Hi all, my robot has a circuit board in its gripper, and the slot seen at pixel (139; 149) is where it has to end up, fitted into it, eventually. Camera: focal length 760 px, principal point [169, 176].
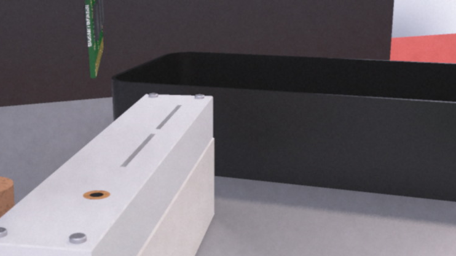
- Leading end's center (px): [97, 62]
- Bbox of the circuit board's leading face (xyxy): [90, 48, 103, 78]
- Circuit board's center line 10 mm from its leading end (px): [95, 30]
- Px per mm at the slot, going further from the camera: 0.8
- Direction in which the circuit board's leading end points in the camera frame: [0.03, 0.93, 0.36]
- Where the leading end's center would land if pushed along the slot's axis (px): [103, 177]
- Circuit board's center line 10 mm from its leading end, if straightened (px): [96, 30]
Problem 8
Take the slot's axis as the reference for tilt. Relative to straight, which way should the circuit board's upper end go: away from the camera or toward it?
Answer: Its upper end should go away from the camera.
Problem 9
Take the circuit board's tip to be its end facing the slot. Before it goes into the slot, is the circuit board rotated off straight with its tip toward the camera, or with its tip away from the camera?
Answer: It's rotated with its tip away from the camera.
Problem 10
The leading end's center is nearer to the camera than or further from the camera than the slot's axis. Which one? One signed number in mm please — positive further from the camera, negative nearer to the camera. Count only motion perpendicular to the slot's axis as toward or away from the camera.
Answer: -31.6
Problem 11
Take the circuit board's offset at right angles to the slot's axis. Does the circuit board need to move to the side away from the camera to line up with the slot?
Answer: Yes
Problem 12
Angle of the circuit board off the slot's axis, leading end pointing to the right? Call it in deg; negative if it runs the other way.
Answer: 0.9
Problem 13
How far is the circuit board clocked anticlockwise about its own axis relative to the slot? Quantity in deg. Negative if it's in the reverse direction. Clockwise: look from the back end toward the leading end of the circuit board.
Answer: 14.5
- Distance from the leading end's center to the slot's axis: 34.1 mm
